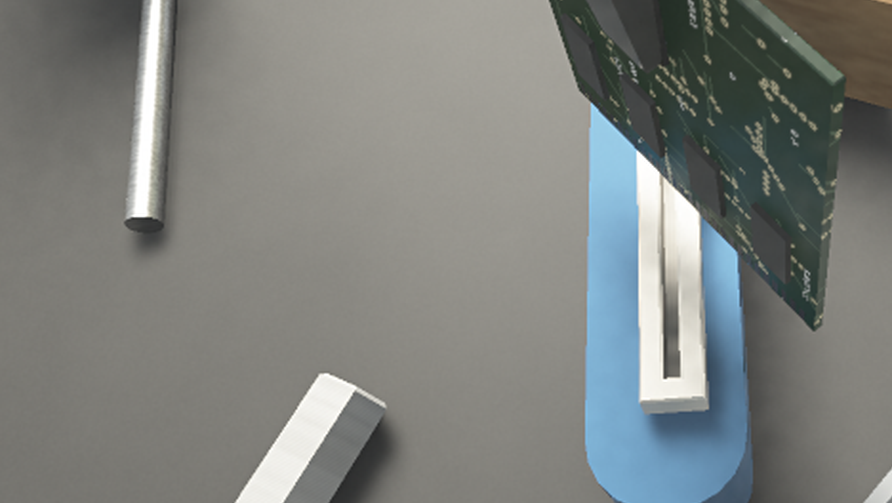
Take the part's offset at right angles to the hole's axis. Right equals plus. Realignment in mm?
-4.3 mm
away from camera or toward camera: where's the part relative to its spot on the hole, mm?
toward camera, 4.6 mm
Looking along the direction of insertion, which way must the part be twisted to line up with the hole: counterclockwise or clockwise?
clockwise
